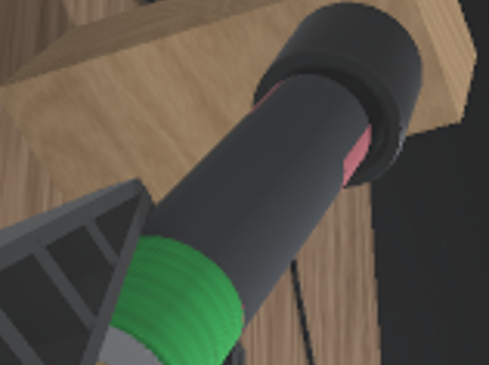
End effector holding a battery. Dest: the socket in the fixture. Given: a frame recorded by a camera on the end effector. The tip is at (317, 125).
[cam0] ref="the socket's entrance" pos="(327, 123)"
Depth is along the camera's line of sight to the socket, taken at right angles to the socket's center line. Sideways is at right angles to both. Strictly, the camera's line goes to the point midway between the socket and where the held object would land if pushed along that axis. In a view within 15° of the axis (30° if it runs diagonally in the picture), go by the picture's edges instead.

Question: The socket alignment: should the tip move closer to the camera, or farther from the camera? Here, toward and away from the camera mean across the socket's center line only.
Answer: farther
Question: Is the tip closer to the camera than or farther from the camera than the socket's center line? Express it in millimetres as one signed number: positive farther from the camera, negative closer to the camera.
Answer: -1.1
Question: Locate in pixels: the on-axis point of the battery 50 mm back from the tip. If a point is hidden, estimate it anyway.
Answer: (171, 300)
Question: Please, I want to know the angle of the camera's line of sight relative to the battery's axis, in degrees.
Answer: 33 degrees
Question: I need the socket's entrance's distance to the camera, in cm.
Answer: 16.1 cm
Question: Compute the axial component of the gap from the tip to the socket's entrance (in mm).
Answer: 4.0 mm
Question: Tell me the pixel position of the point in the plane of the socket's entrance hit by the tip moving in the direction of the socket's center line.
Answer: (323, 114)
